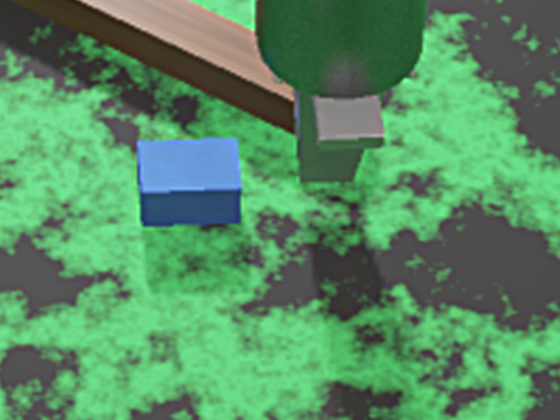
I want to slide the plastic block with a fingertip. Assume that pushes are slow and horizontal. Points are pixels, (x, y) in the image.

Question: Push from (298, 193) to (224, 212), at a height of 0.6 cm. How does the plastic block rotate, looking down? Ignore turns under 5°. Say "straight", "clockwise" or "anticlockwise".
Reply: clockwise
